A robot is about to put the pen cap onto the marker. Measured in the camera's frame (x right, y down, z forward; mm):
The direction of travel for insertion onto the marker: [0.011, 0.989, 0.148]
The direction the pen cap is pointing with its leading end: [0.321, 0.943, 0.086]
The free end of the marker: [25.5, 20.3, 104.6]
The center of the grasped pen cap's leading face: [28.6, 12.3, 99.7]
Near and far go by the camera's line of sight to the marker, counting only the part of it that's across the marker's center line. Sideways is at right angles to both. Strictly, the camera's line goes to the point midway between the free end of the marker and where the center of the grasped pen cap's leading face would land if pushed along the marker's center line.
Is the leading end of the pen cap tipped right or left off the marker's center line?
right
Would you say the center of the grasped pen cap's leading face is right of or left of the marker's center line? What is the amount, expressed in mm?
4.0 mm right
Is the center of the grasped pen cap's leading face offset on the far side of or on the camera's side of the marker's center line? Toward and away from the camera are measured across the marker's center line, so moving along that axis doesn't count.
camera's side
